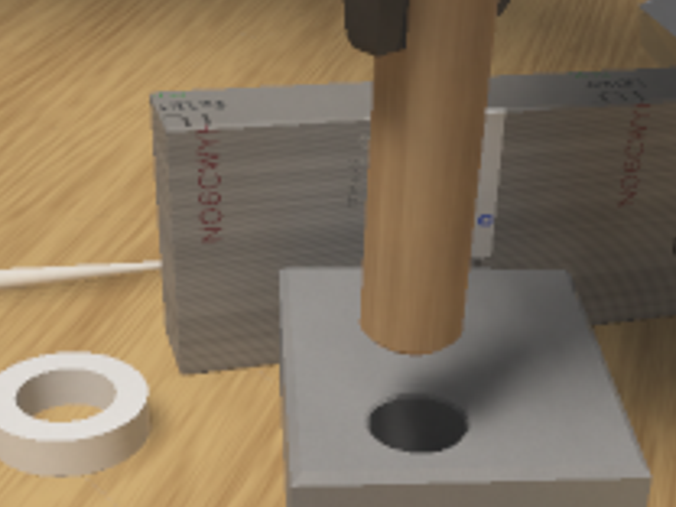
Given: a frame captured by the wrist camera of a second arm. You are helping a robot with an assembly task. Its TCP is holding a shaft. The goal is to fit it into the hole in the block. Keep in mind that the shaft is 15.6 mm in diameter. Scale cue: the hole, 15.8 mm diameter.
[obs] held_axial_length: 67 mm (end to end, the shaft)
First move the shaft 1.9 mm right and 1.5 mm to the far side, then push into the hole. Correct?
Yes. It's already straight, so go ahead.
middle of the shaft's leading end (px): (410, 332)
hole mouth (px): (417, 422)
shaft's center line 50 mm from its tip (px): (437, 5)
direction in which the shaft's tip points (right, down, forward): [-0.12, 0.80, 0.59]
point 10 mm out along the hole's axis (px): (420, 370)
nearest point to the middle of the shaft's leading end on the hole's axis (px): (423, 328)
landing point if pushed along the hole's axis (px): (405, 426)
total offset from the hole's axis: 2.4 mm
